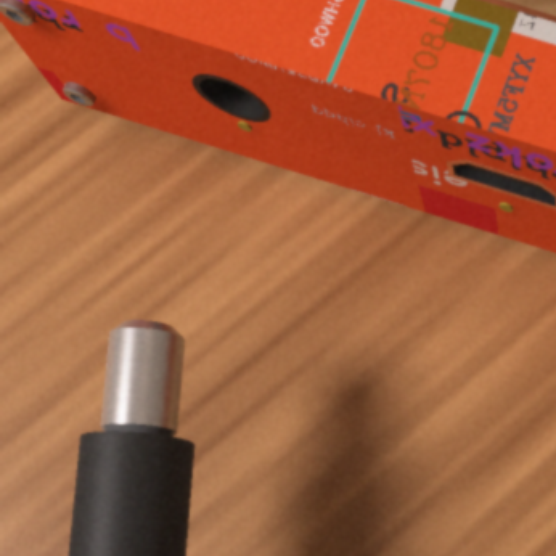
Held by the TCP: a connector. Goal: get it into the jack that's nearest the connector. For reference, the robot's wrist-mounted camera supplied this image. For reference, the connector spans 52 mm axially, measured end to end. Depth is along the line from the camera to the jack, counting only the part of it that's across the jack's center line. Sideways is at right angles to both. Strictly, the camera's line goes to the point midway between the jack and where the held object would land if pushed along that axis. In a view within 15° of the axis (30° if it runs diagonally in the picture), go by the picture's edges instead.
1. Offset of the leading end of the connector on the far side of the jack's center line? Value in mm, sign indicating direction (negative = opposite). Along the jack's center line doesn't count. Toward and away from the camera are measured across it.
-9.8

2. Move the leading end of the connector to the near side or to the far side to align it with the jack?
far side

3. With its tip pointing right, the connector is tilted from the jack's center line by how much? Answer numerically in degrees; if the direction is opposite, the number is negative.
-17
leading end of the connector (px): (148, 326)
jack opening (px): (231, 98)
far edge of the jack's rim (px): (227, 109)
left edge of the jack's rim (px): (199, 82)
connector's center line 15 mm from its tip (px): (137, 449)
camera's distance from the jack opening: 17.2 cm
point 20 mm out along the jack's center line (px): (174, 229)
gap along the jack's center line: 35.2 mm
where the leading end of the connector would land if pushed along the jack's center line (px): (257, 78)
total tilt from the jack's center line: 17°
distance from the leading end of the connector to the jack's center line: 10.0 mm
